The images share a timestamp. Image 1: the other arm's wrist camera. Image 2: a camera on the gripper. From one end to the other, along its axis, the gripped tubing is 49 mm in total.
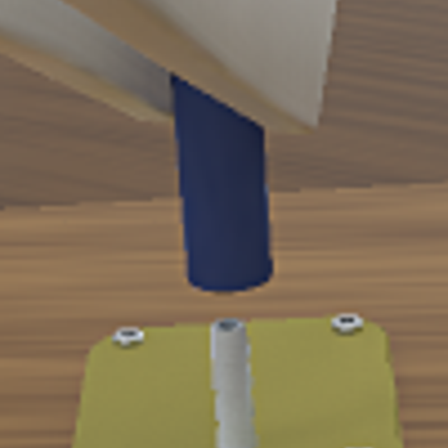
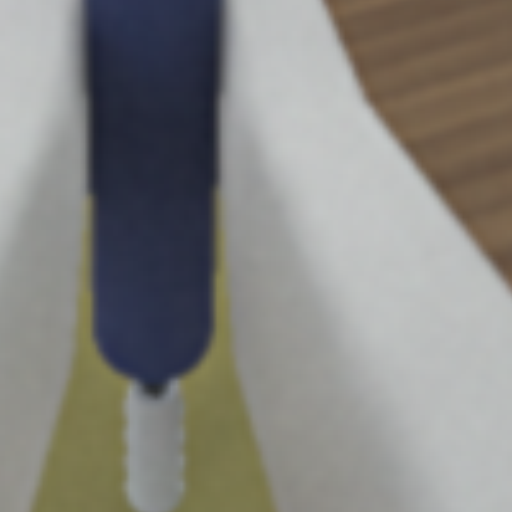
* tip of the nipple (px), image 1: [228, 324]
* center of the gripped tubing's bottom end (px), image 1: [230, 278]
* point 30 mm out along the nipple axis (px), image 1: [208, 81]
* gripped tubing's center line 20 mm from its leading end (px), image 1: [218, 115]
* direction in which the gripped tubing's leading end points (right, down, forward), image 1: [0.05, 0.89, 0.46]
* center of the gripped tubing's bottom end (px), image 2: [153, 326]
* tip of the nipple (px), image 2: [154, 383]
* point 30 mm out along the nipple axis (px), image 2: [155, 157]
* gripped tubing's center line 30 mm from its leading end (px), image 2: [153, 89]
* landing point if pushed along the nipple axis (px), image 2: [153, 362]
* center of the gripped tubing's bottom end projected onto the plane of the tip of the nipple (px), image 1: [233, 319]

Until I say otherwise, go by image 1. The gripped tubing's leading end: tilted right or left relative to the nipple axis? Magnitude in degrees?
0°

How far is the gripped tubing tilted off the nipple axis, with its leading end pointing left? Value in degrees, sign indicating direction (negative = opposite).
0

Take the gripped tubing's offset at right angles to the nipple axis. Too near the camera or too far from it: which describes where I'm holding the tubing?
Too far from it.

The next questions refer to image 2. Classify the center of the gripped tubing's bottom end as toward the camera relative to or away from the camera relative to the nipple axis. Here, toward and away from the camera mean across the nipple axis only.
away

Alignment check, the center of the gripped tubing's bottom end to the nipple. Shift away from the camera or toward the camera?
toward
